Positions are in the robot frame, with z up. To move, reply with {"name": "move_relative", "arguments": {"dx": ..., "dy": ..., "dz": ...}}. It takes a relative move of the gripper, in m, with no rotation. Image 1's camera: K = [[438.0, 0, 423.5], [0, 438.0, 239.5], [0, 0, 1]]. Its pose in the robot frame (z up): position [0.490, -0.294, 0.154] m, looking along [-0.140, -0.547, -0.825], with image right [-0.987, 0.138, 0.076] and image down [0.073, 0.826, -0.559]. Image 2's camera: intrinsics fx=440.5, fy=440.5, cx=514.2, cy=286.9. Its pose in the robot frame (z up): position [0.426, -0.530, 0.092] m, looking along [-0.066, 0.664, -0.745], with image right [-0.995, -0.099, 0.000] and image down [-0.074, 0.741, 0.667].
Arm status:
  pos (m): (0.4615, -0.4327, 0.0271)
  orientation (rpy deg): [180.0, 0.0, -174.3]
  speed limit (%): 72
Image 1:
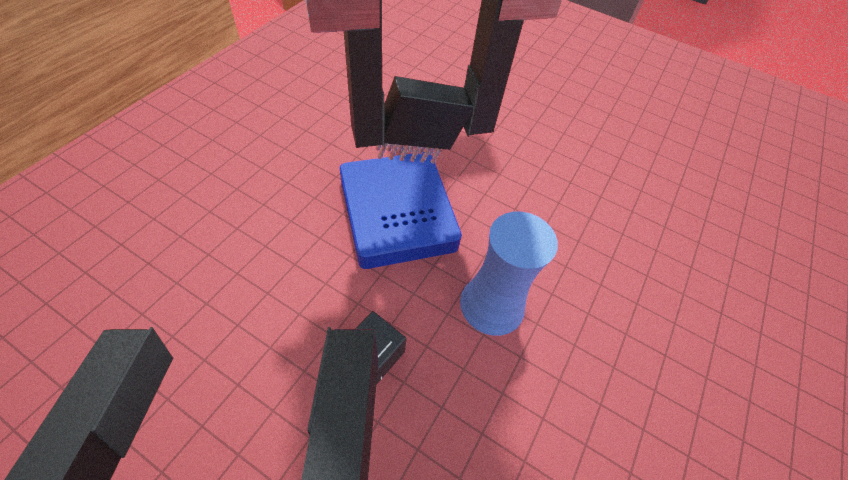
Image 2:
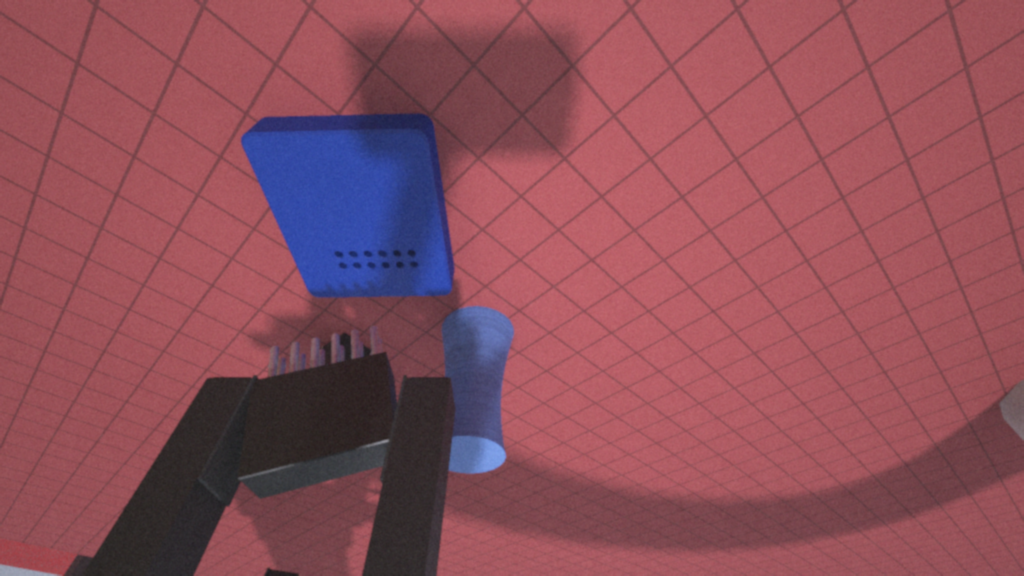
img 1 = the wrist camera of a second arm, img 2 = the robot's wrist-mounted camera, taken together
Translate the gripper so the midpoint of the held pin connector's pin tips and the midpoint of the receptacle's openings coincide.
{"name": "move_relative", "arguments": {"dx": -0.0030, "dy": 0.0036, "dz": -0.0420}}

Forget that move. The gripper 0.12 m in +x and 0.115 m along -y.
{"name": "move_relative", "arguments": {"dx": 0.1200, "dy": -0.1150, "dz": 0.0000}}
